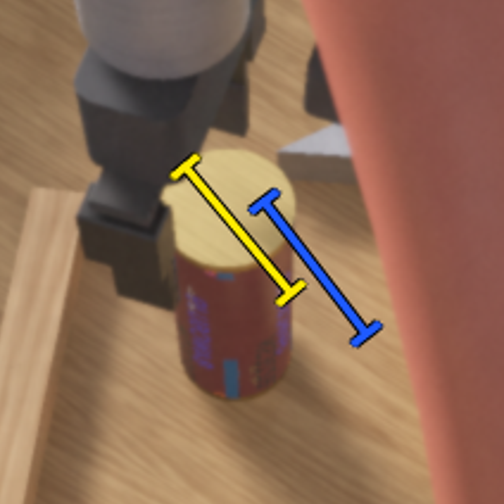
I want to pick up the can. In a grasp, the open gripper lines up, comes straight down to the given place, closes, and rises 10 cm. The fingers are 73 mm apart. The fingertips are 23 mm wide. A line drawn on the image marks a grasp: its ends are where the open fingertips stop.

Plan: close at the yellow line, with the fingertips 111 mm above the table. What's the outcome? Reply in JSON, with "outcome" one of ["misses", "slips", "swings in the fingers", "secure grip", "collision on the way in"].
{"outcome": "secure grip"}
